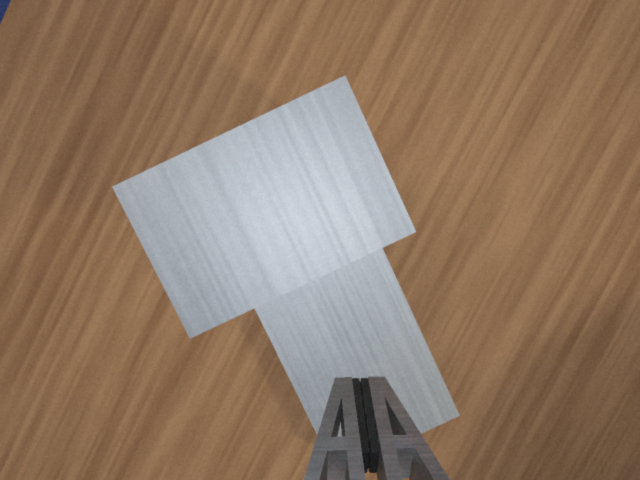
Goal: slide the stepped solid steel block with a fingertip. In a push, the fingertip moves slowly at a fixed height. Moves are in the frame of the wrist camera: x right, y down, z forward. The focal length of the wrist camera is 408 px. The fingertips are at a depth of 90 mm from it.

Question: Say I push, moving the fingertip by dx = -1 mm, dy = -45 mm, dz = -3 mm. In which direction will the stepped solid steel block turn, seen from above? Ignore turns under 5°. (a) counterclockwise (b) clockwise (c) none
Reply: a

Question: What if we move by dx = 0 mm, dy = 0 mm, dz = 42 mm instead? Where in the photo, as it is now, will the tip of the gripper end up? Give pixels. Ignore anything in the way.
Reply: (346, 340)
